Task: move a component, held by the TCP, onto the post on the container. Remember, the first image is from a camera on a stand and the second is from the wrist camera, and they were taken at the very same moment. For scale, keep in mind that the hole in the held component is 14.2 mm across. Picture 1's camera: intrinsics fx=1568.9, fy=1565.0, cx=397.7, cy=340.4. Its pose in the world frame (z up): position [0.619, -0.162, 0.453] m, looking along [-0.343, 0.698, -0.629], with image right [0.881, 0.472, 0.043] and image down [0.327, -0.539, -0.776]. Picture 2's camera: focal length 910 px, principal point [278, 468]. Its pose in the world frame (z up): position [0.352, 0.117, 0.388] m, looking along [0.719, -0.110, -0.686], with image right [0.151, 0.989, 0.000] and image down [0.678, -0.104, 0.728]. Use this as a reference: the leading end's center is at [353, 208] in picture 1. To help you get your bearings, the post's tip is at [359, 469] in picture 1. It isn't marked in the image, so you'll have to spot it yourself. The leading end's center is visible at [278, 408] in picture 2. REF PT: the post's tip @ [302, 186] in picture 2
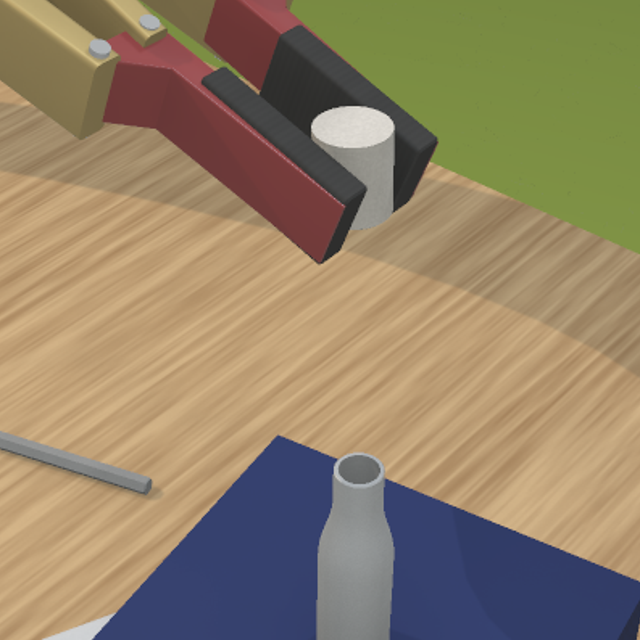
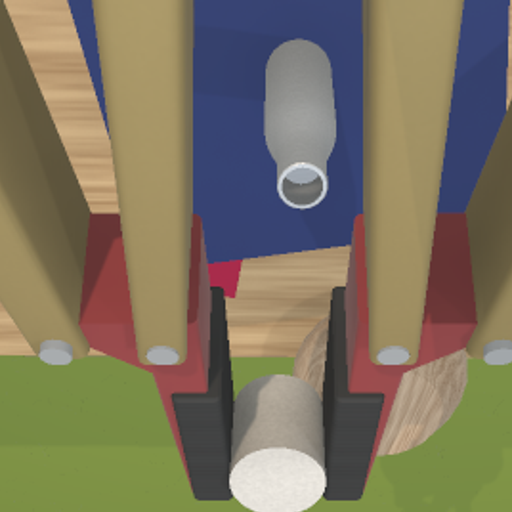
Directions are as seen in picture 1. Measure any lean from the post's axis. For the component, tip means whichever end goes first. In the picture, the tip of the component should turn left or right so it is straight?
left

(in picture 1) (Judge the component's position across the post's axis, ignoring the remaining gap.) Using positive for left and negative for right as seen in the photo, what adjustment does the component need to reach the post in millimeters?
-3.6 mm

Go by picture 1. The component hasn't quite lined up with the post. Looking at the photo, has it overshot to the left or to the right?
It has overshot to the left.

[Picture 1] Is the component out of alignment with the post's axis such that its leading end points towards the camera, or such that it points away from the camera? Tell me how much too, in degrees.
towards, 1.1°

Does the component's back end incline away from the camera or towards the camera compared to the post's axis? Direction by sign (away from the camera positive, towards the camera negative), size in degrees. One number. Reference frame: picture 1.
1.1

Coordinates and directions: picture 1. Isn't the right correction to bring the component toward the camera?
No
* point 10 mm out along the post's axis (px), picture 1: [360, 441]
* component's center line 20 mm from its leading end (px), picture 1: [352, 132]
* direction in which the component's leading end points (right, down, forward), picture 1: [-0.01, 0.79, 0.61]
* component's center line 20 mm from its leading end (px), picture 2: [277, 477]
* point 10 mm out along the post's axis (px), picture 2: [303, 206]
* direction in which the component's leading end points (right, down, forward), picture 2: [0.00, -0.70, 0.71]
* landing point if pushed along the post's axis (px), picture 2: [278, 188]
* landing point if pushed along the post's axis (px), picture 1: [345, 483]

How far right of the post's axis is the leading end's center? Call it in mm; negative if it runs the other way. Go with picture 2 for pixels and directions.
-6.6

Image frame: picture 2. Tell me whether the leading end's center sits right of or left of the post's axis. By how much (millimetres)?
left, 6.6 mm
